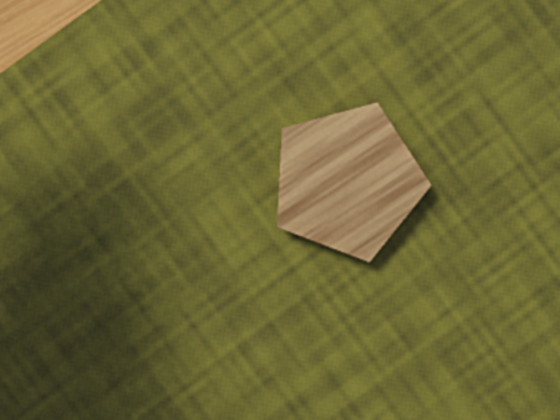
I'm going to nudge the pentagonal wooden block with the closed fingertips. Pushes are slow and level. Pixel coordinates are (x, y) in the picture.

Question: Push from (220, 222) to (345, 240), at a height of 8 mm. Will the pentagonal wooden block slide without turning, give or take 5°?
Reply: No
